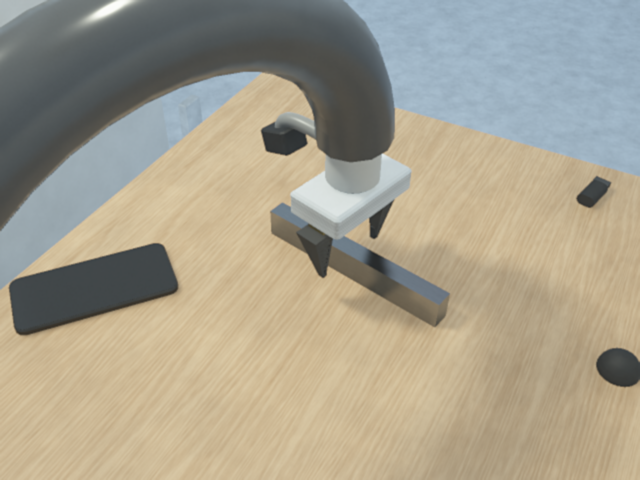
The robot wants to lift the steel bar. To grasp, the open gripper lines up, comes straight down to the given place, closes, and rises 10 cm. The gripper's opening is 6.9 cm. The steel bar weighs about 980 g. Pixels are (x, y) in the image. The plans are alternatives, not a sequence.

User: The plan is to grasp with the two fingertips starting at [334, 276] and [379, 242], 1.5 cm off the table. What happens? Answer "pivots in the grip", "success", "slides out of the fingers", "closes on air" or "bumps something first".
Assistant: success

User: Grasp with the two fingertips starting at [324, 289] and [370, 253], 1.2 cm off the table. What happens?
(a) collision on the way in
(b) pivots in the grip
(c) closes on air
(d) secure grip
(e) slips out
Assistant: d

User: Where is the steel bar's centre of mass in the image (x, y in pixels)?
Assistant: [354, 261]
